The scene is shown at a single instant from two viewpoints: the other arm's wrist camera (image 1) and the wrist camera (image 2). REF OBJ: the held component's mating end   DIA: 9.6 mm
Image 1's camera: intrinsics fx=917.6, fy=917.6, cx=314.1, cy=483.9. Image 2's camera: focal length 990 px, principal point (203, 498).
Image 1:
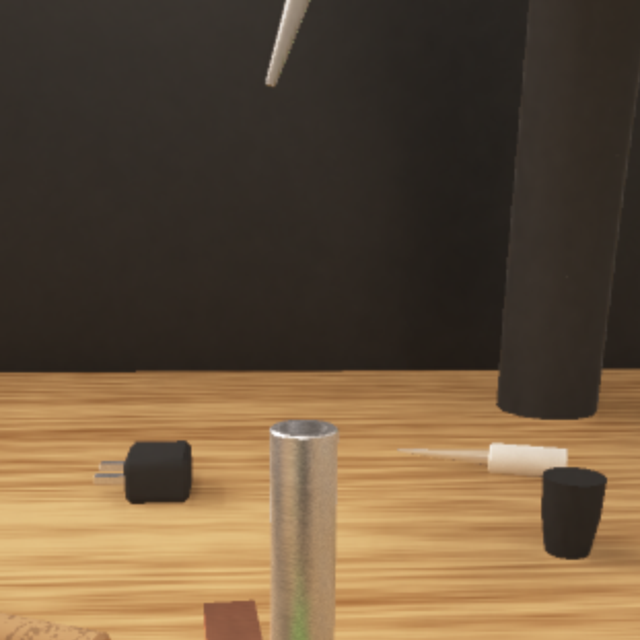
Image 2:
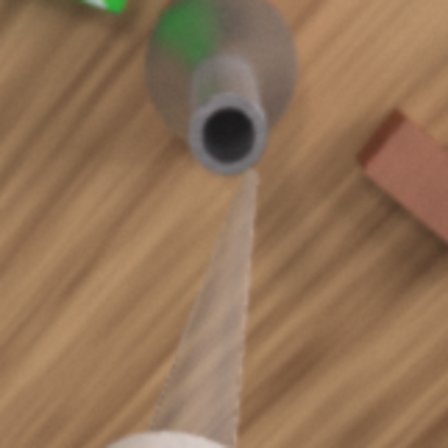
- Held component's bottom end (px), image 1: (270, 85)
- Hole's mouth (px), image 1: (303, 427)
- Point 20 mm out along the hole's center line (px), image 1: (304, 338)
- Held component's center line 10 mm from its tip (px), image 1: (287, 32)
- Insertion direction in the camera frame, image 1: [-0.01, 0.95, 0.32]
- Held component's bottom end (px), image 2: (249, 175)
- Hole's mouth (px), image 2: (228, 135)
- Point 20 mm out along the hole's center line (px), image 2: (230, 158)
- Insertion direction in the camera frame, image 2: [0.00, -0.51, 0.86]
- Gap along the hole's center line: 69.6 mm
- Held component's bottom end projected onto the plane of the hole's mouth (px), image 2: (234, 88)
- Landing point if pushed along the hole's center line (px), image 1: (272, 433)
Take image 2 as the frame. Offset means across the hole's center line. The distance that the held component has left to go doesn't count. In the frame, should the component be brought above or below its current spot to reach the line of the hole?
Below
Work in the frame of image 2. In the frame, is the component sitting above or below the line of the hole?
Above
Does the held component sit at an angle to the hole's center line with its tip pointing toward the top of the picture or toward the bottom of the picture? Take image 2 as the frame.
Up
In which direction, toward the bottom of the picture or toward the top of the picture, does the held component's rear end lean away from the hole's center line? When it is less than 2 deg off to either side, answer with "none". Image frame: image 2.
Down
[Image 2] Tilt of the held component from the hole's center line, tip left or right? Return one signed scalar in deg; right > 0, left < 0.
9
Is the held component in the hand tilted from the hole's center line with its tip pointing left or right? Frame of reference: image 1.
Left
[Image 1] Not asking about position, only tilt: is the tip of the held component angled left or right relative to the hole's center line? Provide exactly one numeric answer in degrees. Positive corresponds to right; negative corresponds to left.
-19
